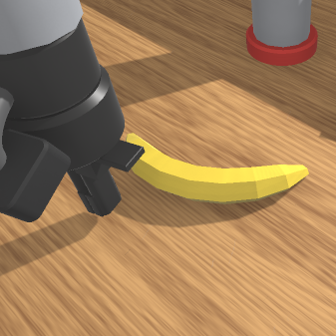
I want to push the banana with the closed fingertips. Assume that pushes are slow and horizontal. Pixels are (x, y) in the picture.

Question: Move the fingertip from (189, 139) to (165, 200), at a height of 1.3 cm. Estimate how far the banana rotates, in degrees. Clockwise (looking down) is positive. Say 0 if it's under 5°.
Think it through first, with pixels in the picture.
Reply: In the picture, it goes mostly down.
The center of mass is at (200, 174).
The push's line passes left of the center of mass.
Pushing down, left of the center of mass, turns it counterclockwise.
Answer: -38
